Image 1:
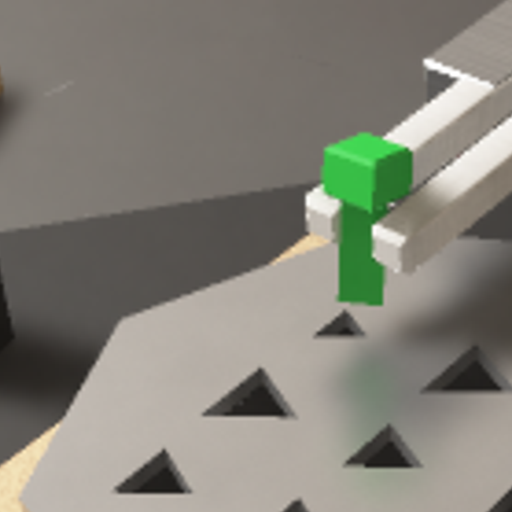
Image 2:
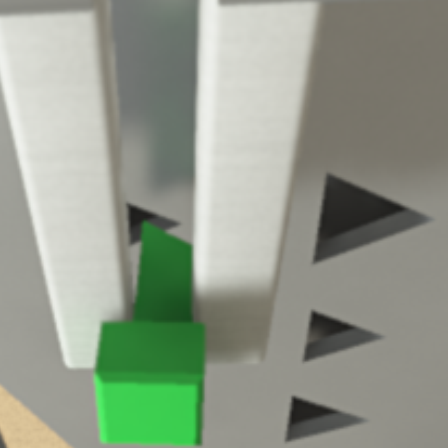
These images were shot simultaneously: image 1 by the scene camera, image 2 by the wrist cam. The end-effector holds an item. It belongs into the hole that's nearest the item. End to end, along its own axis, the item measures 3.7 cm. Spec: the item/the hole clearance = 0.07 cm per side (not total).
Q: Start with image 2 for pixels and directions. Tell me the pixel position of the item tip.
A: (162, 247)
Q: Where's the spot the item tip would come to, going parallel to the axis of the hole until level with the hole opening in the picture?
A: (164, 212)
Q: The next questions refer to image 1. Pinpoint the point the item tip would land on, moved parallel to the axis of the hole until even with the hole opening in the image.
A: (364, 327)
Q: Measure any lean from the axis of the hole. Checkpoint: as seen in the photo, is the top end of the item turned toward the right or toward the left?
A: right
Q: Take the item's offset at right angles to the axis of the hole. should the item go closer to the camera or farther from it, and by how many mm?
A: farther from the camera, 0.7 mm
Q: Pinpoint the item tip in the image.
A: (362, 298)
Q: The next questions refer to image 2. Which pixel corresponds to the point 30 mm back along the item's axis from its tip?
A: (152, 379)
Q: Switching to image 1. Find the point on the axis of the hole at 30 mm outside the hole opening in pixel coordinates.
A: (331, 215)
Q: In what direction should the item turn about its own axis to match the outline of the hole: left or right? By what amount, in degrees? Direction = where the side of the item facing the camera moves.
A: right, 2°
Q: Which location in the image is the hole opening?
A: (342, 327)
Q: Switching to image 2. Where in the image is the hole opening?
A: (139, 224)
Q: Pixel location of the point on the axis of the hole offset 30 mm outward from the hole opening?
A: (129, 369)
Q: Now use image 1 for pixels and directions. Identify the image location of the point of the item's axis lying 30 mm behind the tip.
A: (367, 175)
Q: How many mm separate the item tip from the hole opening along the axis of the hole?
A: 7.9 mm
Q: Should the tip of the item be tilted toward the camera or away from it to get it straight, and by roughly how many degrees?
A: Away from the camera, 9°
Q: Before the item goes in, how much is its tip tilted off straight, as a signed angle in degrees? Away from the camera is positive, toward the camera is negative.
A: -9°
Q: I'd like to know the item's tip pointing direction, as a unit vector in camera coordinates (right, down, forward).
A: [-0.08, 0.84, 0.54]
